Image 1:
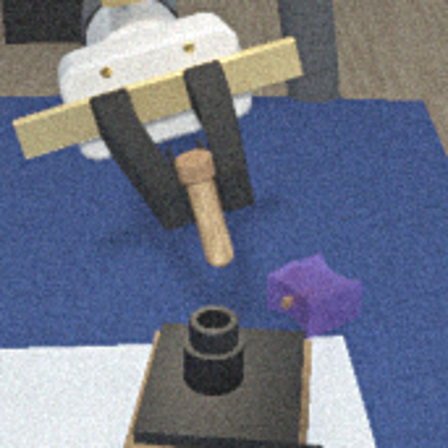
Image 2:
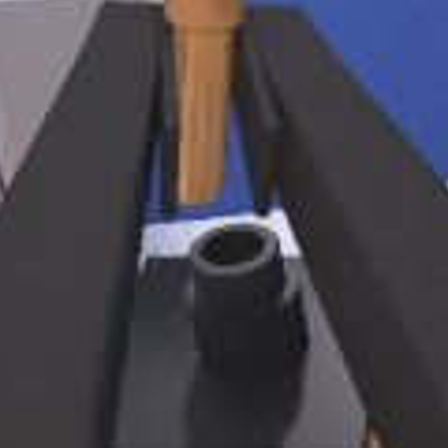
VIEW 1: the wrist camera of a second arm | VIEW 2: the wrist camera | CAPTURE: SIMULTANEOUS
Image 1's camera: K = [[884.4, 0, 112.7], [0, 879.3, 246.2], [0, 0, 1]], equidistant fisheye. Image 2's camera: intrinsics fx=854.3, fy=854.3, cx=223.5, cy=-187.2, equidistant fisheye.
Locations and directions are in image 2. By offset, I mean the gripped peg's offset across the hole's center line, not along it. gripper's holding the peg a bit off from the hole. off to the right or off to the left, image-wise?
to the left
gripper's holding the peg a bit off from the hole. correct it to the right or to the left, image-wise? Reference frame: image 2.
to the right
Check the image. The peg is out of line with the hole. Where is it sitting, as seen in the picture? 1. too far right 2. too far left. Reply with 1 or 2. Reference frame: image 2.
2
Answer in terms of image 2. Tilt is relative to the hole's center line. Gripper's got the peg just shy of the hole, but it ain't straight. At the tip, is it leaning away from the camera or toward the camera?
Away
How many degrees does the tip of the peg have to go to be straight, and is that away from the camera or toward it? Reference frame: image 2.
5°, toward the camera
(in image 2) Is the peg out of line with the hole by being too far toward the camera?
Yes
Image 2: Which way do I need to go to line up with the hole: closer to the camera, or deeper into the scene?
Deeper into the scene.
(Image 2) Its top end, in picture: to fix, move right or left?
left
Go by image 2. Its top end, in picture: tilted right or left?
right
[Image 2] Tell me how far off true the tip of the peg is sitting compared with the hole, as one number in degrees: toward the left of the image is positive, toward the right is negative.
12°
